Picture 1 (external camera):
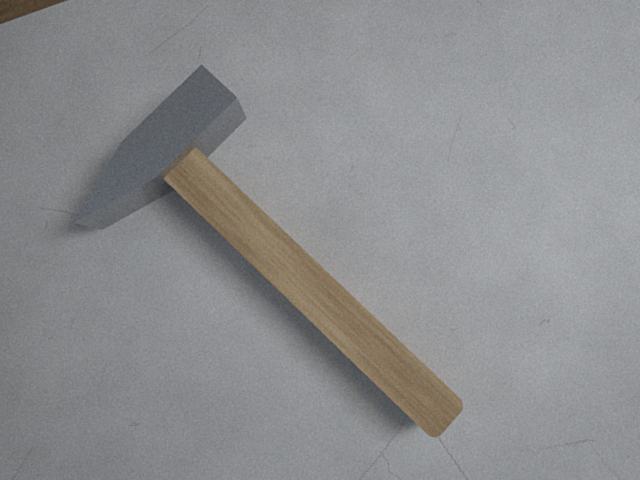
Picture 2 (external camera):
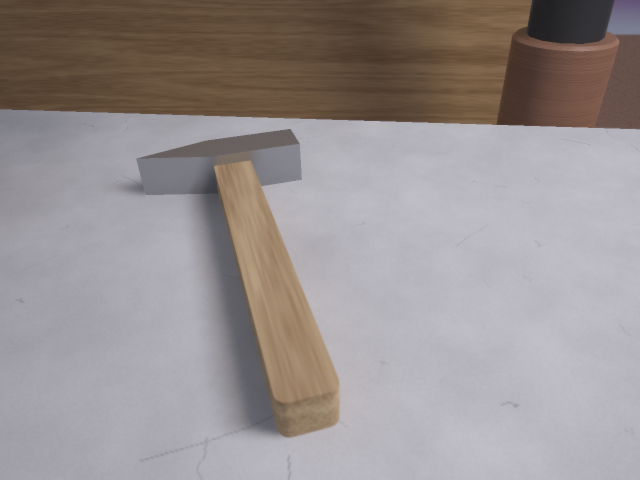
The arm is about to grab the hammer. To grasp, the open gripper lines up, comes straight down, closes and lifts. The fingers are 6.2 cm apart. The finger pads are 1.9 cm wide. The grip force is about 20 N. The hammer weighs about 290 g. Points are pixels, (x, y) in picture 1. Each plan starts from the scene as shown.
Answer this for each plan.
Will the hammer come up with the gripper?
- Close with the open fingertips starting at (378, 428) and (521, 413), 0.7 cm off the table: No
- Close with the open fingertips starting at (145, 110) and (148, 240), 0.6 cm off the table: Yes
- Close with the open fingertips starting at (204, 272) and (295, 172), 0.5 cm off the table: Yes
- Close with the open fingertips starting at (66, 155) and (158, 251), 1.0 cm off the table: Yes
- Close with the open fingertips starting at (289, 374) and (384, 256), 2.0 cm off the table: No
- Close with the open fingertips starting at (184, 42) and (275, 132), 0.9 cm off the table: Yes
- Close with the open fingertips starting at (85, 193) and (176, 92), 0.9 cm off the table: No
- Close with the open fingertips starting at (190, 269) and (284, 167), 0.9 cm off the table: Yes
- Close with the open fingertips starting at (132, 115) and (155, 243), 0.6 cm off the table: Yes
